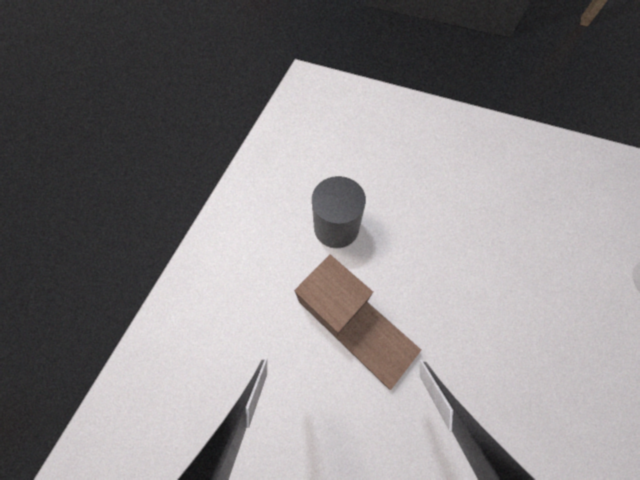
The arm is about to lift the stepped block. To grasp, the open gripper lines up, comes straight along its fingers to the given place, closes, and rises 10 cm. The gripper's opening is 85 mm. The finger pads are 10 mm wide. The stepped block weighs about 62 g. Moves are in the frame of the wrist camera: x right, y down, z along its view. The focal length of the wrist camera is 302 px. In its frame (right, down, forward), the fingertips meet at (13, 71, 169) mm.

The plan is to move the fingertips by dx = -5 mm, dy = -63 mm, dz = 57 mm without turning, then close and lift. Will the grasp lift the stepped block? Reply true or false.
false

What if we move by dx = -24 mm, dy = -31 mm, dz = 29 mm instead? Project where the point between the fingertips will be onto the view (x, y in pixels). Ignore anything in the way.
(302, 301)

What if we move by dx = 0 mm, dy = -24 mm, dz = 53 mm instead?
(337, 303)
